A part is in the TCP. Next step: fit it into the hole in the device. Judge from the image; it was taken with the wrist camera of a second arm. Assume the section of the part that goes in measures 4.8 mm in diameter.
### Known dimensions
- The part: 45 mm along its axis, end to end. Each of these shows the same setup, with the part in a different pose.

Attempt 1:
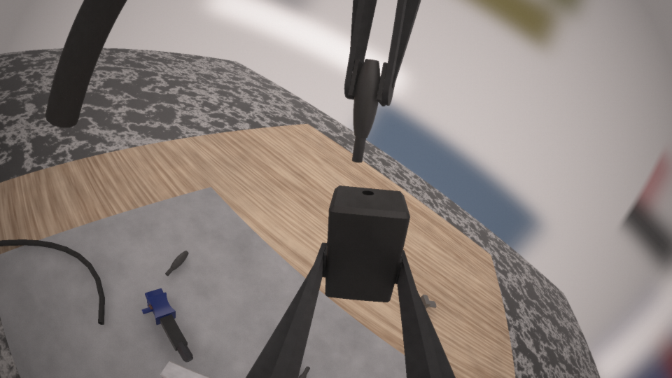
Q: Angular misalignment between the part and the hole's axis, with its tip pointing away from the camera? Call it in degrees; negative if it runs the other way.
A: 1

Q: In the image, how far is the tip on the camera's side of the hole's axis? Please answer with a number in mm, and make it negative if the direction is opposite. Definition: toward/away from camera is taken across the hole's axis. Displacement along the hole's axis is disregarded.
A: -1.1

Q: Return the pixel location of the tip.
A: [357, 161]

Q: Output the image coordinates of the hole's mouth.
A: [368, 192]

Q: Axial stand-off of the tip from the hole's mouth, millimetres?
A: 14.4 mm

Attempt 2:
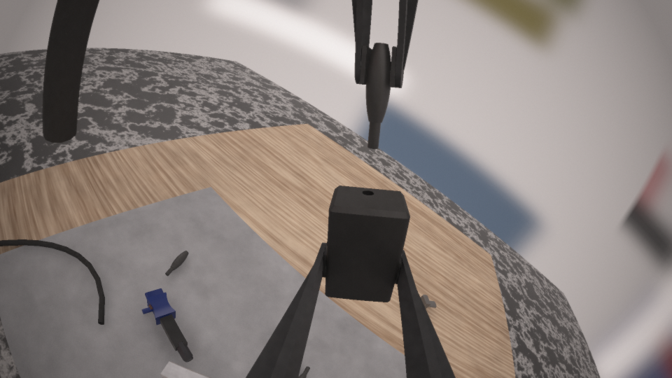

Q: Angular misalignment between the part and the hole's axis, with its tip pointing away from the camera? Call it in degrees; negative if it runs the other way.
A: 0

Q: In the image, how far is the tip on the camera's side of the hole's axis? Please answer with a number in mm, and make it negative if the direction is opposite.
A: 0.0

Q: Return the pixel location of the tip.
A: [372, 147]

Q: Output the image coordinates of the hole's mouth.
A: [368, 192]

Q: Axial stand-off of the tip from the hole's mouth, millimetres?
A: 21.5 mm

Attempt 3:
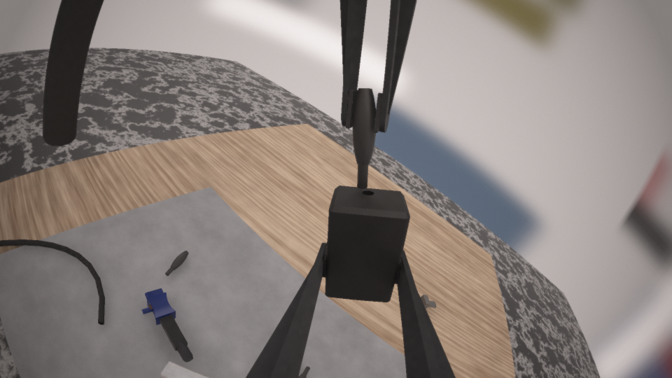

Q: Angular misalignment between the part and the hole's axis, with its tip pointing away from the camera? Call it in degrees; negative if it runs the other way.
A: -1

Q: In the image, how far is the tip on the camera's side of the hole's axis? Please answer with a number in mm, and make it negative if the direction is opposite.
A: -1.2

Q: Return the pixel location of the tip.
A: [362, 187]

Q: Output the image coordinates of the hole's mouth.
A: [368, 192]

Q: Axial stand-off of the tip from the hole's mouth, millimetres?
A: 2.0 mm

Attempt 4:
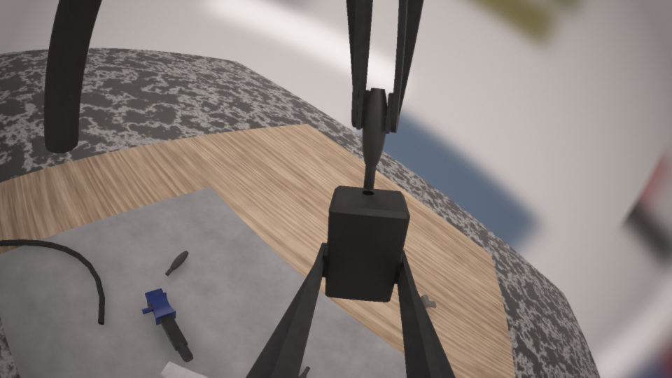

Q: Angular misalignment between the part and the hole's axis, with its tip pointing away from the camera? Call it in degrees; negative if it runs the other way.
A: 0

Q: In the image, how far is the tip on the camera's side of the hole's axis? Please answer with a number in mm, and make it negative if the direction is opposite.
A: -0.2

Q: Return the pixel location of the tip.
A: [368, 187]

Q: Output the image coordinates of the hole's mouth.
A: [368, 192]

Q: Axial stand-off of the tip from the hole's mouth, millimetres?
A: 2.4 mm

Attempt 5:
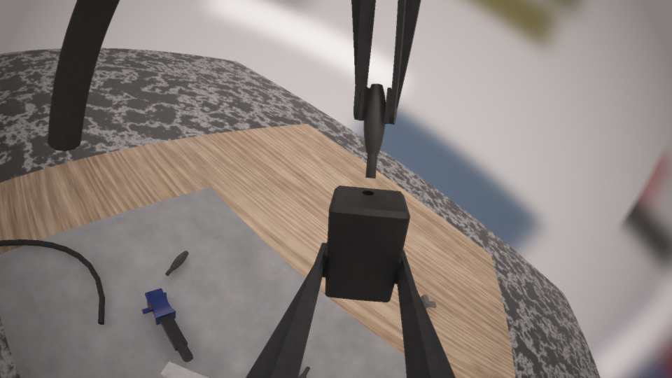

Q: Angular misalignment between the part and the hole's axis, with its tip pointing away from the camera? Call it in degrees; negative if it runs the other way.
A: -19

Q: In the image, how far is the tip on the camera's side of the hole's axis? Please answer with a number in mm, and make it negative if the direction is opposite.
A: -3.3

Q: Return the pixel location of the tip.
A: [370, 178]

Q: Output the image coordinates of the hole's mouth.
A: [368, 192]

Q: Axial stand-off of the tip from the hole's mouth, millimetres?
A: 6.1 mm

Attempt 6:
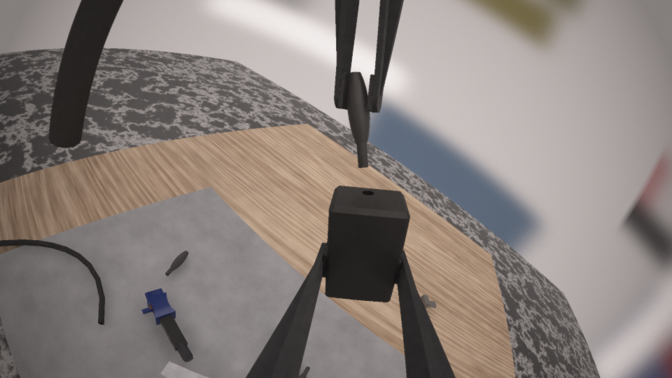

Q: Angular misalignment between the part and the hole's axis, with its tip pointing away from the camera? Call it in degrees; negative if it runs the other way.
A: -15

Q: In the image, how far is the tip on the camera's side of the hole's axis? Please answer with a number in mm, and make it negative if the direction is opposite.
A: -3.9

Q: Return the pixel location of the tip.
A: [363, 167]

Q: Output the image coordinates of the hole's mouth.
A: [368, 192]

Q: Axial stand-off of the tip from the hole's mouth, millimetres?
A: 10.7 mm

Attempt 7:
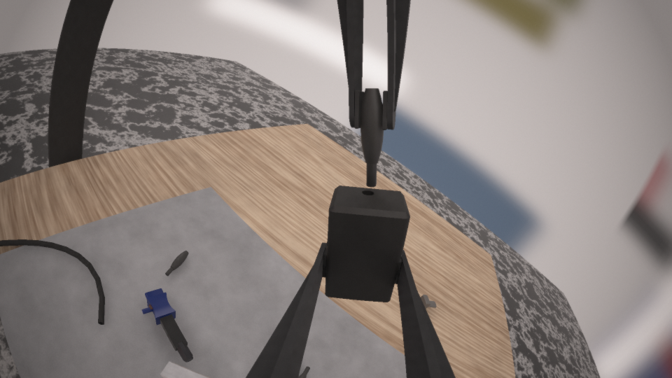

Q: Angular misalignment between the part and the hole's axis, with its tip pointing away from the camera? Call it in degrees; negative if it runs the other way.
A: 1

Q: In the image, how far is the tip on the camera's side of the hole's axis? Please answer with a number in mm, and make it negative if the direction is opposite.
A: -3.8

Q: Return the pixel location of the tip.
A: [371, 185]

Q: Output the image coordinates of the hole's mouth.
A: [368, 192]

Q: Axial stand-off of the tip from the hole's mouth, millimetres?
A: 2.3 mm

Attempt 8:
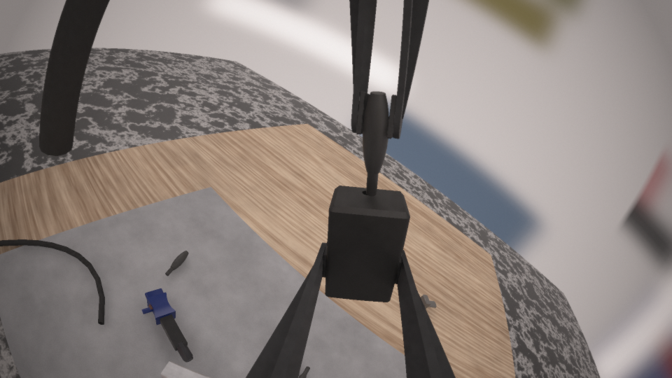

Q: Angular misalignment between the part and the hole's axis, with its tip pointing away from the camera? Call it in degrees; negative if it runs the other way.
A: 10

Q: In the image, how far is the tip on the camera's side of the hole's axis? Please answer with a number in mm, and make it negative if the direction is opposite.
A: 3.9

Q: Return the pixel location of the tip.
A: [371, 193]

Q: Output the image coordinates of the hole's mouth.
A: [368, 192]

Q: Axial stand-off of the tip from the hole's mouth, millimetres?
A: 1.6 mm
